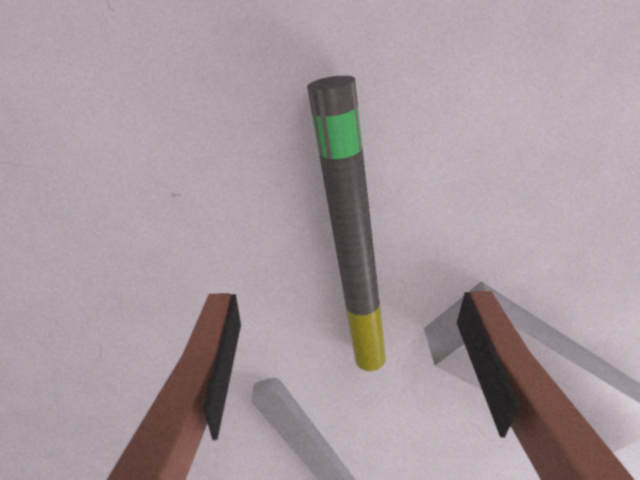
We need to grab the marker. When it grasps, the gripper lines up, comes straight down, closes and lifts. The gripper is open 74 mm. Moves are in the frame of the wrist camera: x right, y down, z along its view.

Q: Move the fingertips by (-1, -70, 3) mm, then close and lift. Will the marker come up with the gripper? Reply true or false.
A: true

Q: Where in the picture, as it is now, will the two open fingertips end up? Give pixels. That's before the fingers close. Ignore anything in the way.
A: (238, 102) and (454, 101)

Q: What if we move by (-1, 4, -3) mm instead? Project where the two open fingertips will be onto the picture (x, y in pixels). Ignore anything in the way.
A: (234, 323) and (459, 321)

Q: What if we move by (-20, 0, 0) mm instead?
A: (180, 309) and (401, 307)

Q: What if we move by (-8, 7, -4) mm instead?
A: (213, 332) and (440, 330)

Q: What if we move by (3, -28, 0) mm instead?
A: (248, 226) and (468, 224)
